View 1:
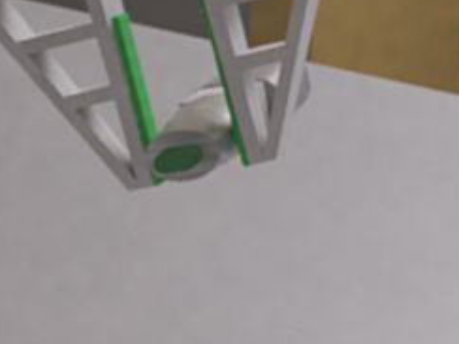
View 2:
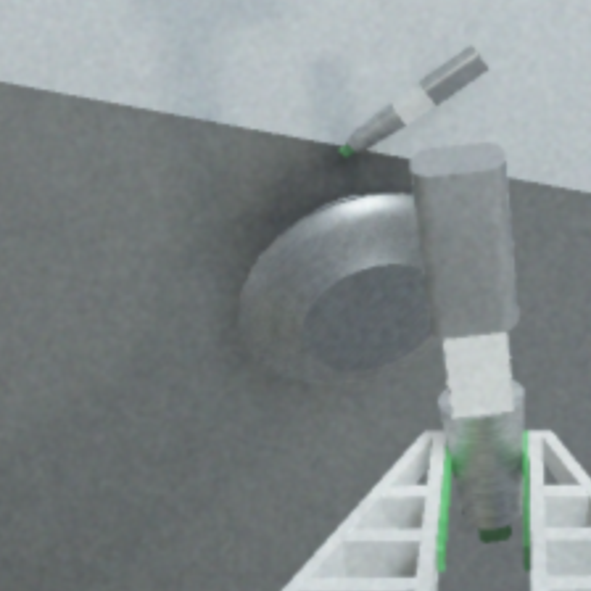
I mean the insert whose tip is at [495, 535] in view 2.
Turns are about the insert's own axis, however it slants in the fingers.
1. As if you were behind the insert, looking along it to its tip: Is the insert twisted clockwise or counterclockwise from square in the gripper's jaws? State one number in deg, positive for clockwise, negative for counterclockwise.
-5
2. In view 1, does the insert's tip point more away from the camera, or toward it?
Toward
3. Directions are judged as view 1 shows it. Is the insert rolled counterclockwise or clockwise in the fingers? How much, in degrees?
5° clockwise
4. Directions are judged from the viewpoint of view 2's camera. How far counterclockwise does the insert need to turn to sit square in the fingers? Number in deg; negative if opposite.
-5
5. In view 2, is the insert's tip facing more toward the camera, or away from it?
Away
